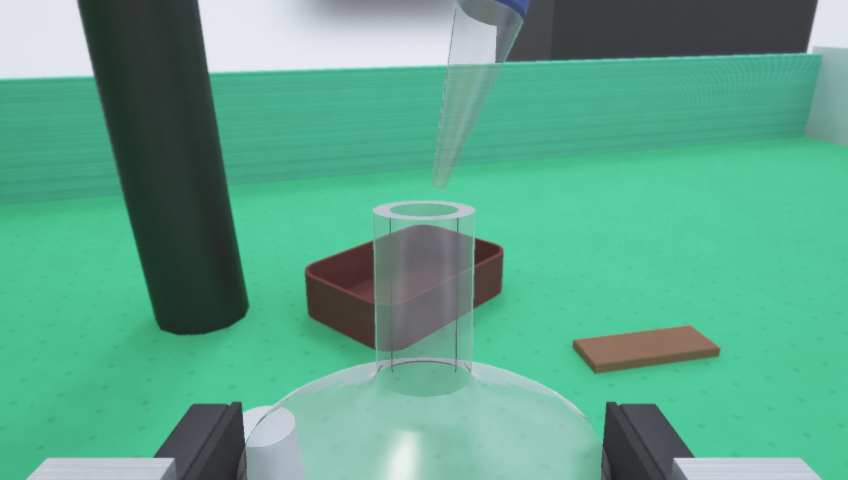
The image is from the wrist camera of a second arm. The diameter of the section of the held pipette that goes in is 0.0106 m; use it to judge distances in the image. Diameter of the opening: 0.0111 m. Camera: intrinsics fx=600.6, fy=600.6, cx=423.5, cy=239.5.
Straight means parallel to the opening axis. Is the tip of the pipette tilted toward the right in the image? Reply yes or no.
no
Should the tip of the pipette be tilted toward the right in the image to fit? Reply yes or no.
yes
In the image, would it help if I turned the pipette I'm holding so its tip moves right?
Yes
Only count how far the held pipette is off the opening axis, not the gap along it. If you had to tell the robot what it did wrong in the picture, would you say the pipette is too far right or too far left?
I'd say it's too far right.
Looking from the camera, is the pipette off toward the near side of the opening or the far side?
Near side
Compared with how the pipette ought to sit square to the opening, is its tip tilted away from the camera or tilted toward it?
Toward it
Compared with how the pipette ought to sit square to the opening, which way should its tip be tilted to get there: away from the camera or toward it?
Away from the camera
